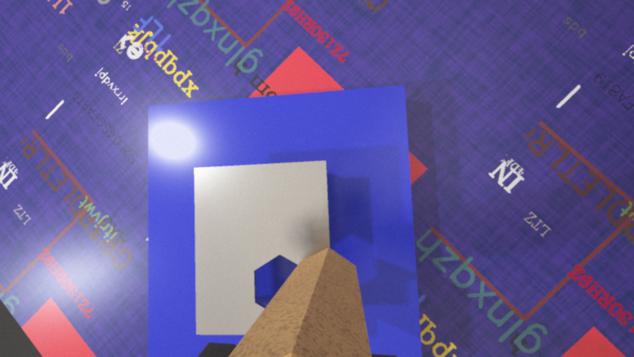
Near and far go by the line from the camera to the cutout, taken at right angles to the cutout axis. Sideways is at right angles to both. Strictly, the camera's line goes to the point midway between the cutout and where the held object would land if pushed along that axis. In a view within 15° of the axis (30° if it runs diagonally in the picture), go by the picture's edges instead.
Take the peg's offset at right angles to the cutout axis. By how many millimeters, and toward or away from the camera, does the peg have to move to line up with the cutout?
18 mm away from the camera.

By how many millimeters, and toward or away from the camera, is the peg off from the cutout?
18 mm toward the camera.

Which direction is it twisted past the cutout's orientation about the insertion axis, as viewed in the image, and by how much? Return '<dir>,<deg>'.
clockwise,6

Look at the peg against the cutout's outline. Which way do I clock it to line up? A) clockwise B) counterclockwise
B

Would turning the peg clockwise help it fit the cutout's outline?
No.

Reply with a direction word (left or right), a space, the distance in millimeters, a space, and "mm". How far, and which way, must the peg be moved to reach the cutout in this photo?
left 20 mm
